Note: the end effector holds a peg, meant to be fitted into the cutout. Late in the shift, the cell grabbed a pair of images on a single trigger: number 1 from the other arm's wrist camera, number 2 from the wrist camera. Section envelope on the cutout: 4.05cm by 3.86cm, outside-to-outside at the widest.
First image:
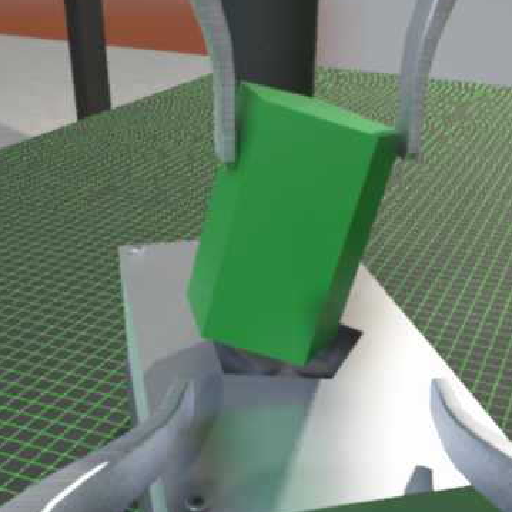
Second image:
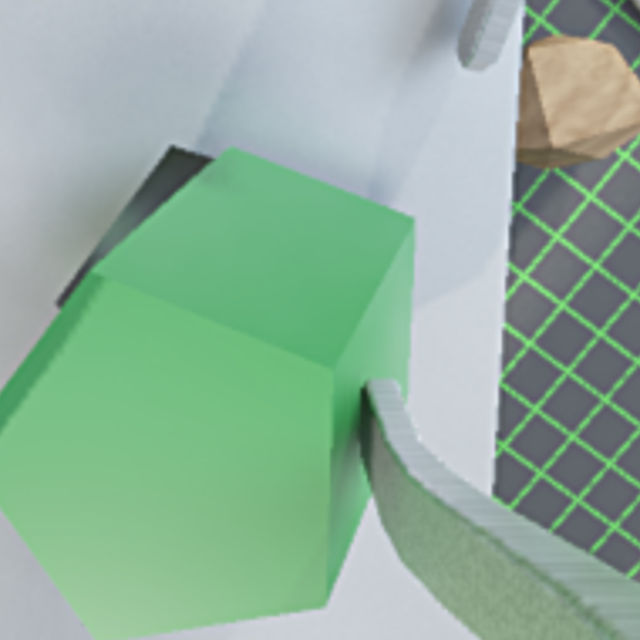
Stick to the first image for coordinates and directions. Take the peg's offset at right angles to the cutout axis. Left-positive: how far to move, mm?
-6.0 mm
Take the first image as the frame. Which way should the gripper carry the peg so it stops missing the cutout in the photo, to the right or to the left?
It should carry it to the right.
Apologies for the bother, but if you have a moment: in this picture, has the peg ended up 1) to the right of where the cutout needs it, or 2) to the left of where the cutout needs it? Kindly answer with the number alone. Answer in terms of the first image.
2
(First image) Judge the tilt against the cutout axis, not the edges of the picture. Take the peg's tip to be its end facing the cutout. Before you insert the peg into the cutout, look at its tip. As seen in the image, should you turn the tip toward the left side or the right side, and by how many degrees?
The right side, 15 degrees
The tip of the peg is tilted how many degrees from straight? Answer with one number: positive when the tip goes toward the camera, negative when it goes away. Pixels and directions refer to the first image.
+6°
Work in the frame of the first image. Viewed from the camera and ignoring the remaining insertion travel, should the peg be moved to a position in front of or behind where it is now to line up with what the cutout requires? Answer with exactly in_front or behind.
behind
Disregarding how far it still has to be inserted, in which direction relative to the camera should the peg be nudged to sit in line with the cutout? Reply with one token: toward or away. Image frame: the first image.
away
